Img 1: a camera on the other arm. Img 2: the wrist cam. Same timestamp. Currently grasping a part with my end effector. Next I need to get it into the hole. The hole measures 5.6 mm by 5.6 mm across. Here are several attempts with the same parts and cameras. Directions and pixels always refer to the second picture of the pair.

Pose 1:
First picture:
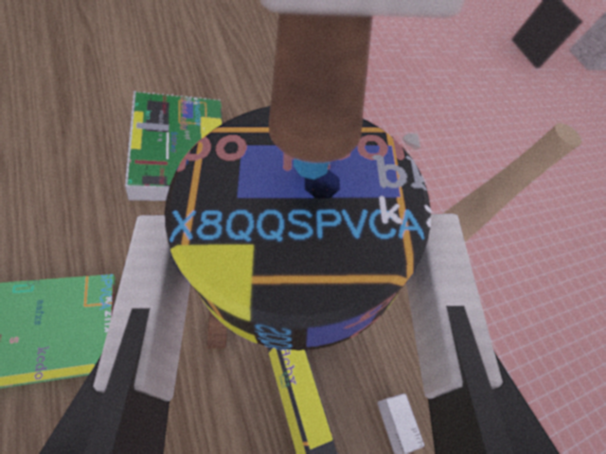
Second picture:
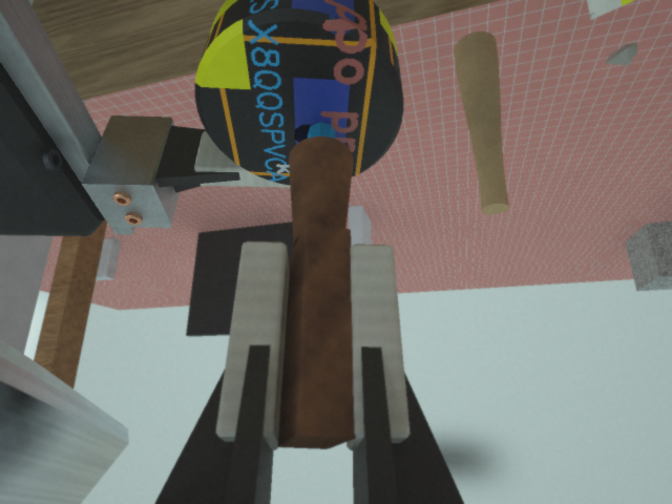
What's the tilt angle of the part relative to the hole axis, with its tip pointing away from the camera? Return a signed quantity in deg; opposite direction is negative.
-2

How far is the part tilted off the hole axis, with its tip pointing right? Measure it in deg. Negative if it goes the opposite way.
-1

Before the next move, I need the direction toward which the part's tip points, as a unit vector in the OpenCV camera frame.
[0.00, -0.85, 0.52]

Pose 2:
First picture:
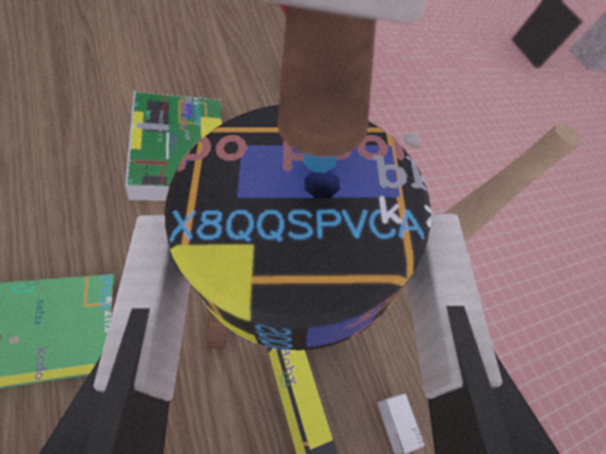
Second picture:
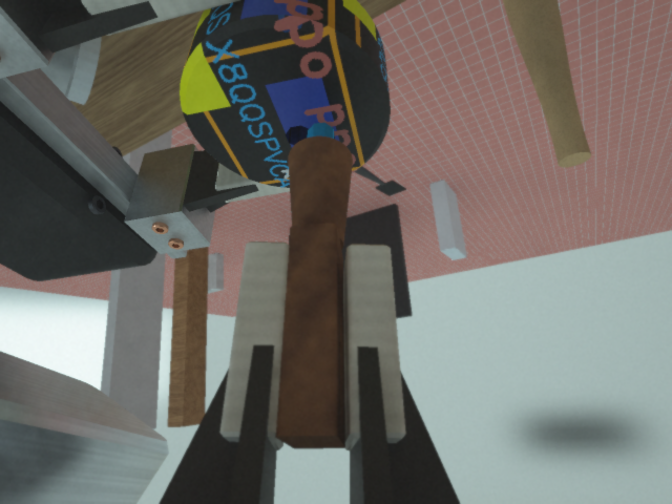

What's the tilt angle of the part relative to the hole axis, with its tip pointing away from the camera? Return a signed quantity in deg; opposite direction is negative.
0

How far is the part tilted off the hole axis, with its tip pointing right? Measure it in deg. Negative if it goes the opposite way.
0

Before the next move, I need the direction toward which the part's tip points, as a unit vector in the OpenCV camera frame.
[0.00, -0.85, 0.52]

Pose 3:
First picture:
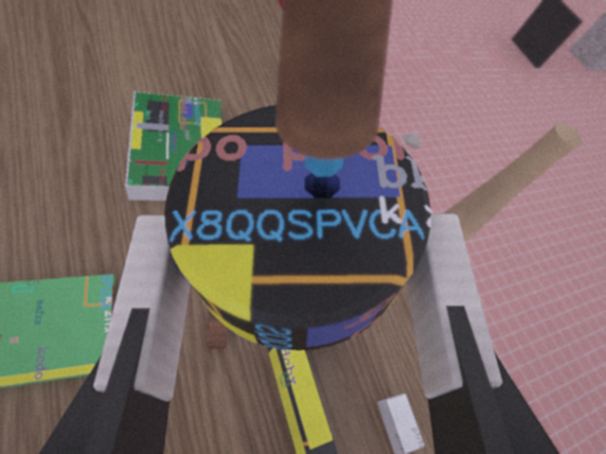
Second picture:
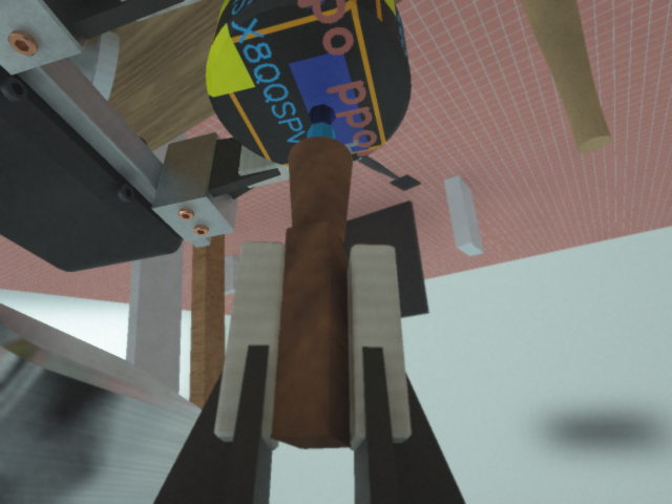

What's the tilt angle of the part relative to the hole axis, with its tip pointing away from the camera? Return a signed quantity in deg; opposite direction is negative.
0

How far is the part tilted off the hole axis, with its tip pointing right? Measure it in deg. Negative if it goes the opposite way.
0

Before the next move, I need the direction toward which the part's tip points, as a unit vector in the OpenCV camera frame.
[0.00, -0.85, 0.52]
